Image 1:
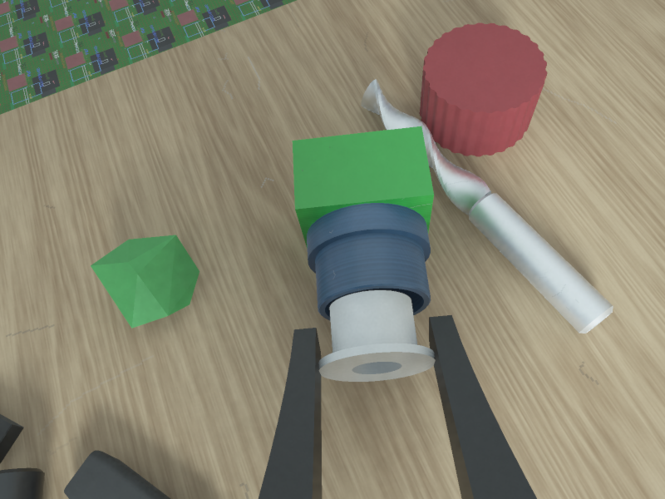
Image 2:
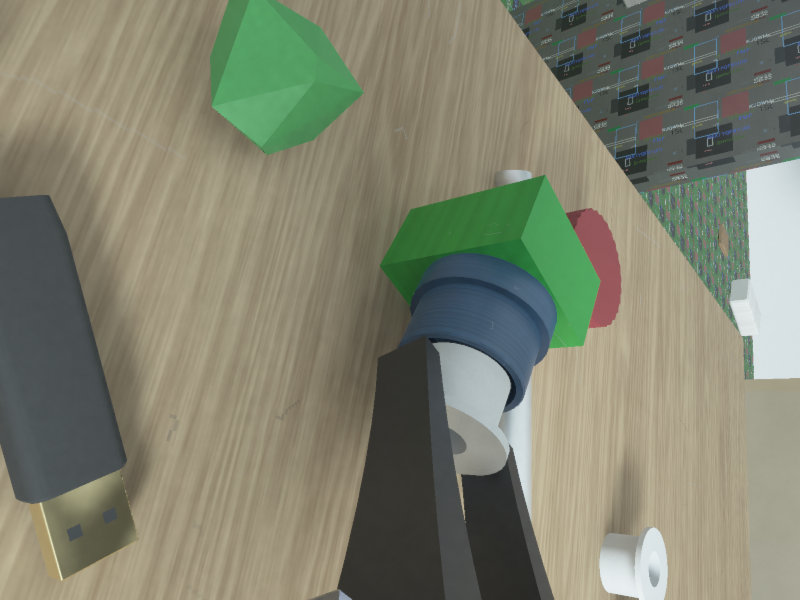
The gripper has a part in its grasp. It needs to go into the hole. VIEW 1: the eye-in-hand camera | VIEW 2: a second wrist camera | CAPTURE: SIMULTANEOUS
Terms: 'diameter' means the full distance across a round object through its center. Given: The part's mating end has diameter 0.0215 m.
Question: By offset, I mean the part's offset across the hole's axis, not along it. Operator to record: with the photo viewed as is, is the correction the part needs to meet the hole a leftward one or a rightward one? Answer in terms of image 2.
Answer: Leftward

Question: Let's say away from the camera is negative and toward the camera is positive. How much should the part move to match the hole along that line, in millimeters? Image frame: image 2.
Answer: -2.0 mm

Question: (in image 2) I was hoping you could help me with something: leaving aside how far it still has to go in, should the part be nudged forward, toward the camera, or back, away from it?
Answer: back
